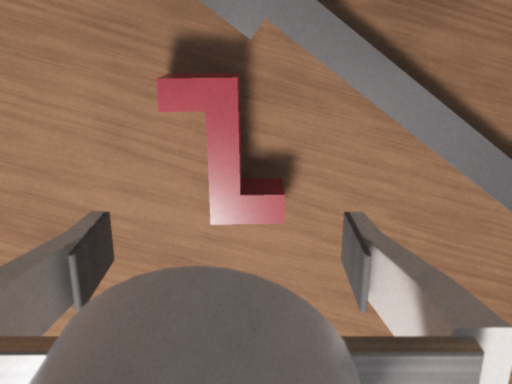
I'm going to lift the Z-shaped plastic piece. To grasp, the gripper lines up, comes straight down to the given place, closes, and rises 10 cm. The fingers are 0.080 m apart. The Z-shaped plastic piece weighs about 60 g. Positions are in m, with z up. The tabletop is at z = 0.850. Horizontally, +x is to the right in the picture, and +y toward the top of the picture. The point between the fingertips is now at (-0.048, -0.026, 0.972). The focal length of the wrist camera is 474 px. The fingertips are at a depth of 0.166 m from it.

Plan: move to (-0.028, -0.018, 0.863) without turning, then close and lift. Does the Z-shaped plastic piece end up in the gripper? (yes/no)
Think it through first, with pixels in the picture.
Open fingertips: (201, 145) and (343, 146)
Their height above the table: 0.013 m
Way in: clear.
The fingers overlap it by 0.018 m from their tips.
Width at the pads: 0.015 m
Once gripped, the pads press on it head-on.
Weight: about 60 g
Center of mass: (225, 147), 0.001 m horizontally from the middle of where it's gripped
The pads can hold that.
Answer: yes
